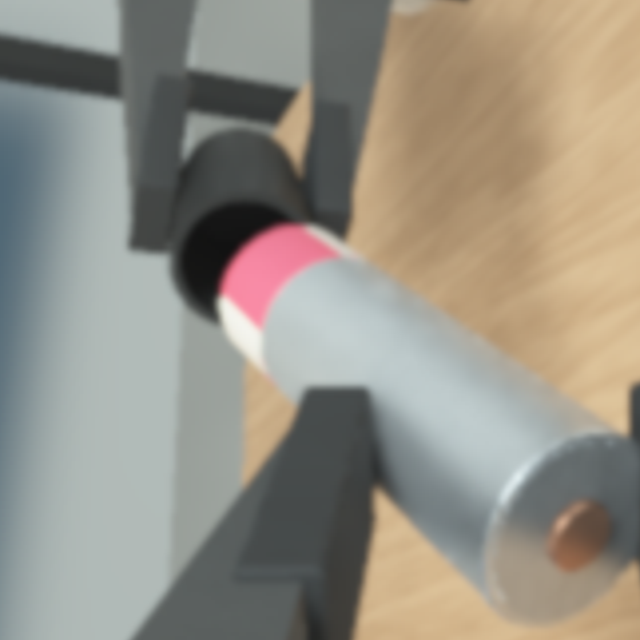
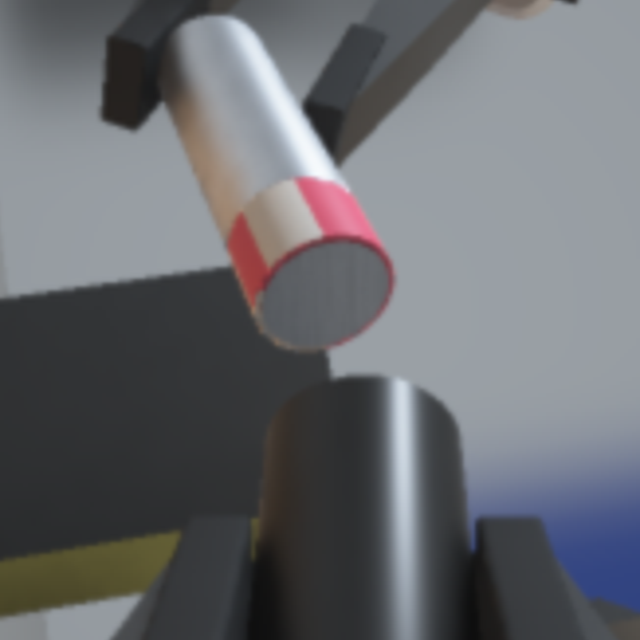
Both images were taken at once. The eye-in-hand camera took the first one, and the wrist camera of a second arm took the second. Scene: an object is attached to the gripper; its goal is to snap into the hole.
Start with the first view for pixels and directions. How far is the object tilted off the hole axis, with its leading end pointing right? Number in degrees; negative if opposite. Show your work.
Leading end at (288, 293)
50 mm back along its center line: (466, 441)
If it were straight, that would be at (316, 461)
The difference has a component of 154.3 px right
At about 9.25 px/mm, that's 154.3 / 9.25 = 16.7 mm
Its rear end leans asin(16.7 / 50) = 20° that way, so its leading end points left
Answer: -20
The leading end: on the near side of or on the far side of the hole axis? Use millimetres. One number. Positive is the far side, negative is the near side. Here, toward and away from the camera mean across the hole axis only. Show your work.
The first view: leading end at (288, 293), hole at (244, 260)
The second view: leading end at (326, 296), hole at (363, 447)
Let g be the gap along the axis, d the offset away from the first view's camera, and s the offset to the right in the first view
s ≈ 6.2 mm
In the first view it looks 5.3 mm out along the axis: 0.33 g + 0.94 d - 0.05 s = 5.3
In the second view it looks 21.2 mm out along the axis: 0.72 g - 0.67 d + 0.18 s = 21.2
Solving: g = 25.2 mm, d = -2.9 mm
Answer: -2.9
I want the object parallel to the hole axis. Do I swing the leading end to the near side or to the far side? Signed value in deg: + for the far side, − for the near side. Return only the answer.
3
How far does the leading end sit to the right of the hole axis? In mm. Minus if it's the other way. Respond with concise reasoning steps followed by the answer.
Leading end at (288, 293), hole at (244, 260)
Gap along the axis ≈ 25.4 mm
Pushed straight in, it lands at (280, 240)
Its miss has a component of 37.7 px right
Scale that way ≈ 6.06 px/mm
Offset = 37.7 / 6.06 = 6.2 mm
Answer: 6.2
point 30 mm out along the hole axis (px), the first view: (249, 329)
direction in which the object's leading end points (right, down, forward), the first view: [-0.54, -0.24, 0.81]
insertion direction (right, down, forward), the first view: [-0.23, -0.25, 0.94]
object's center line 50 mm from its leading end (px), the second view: (237, 120)
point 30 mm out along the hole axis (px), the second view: (363, 301)
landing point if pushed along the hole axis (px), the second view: (321, 422)
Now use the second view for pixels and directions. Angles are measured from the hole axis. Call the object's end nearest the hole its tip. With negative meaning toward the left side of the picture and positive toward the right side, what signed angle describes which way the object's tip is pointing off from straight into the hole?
+20°
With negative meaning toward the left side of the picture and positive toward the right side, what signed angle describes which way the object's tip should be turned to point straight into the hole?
-20°
